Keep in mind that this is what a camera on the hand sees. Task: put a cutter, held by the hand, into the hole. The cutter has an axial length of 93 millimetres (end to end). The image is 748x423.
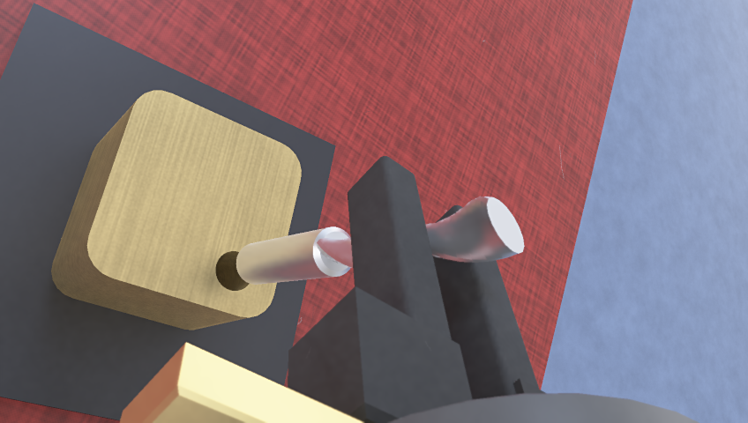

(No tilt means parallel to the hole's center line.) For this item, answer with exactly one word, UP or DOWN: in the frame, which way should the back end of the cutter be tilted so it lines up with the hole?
UP
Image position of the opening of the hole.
(234, 270)
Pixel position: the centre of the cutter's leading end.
(253, 263)
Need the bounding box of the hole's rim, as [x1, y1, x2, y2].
[215, 251, 252, 290]
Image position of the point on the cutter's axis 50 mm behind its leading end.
(357, 248)
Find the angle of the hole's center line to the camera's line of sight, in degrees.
26°
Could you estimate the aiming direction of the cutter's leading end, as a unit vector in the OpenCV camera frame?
[-0.59, 0.12, 0.80]
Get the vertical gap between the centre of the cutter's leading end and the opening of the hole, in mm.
12.6 mm
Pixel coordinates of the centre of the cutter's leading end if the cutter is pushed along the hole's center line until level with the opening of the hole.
(234, 270)
